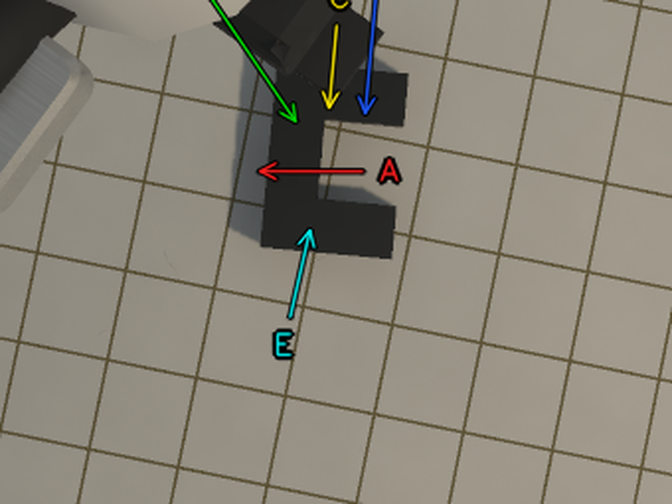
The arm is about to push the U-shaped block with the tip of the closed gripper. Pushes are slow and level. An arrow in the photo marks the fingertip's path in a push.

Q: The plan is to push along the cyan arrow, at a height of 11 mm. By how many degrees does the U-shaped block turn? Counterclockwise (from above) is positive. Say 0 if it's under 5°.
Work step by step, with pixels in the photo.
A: The push goes from (290, 317) to (309, 230).
In the photo, it goes mostly up.
The center of mass is at (325, 159).
The push's line passes through the center of mass.
Pushing up, through the center of mass, slides it with almost no turn.
Answer: 0
